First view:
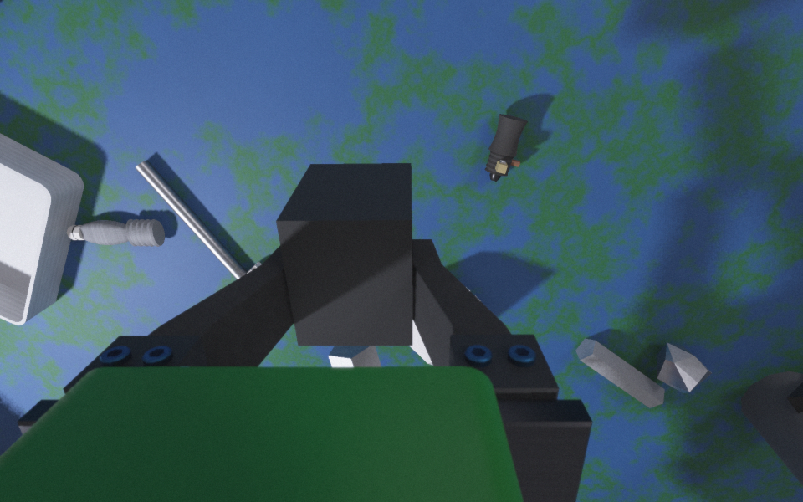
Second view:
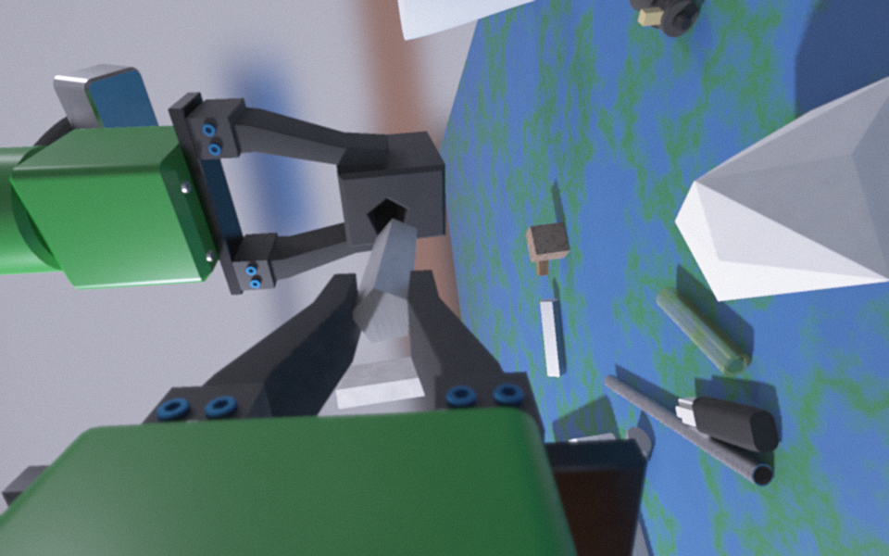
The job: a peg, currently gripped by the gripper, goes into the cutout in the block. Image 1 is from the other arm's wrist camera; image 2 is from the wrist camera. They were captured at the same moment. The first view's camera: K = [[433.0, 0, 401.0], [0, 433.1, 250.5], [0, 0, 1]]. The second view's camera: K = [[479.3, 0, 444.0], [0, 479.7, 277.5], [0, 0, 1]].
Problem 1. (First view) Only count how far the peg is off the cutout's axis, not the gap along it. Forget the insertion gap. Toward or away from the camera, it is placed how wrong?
Too far away from the camera
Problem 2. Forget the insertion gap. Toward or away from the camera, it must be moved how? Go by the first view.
Toward the camera
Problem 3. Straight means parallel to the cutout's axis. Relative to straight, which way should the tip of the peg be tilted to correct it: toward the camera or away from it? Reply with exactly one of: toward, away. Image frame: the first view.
toward
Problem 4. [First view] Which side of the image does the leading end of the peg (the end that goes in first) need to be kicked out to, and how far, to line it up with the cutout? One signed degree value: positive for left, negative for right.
-11°
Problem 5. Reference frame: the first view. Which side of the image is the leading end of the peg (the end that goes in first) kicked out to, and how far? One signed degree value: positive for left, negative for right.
11°
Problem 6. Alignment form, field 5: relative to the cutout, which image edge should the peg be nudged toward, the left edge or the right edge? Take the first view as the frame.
Right edge
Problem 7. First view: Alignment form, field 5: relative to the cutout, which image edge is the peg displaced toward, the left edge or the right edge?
Left edge
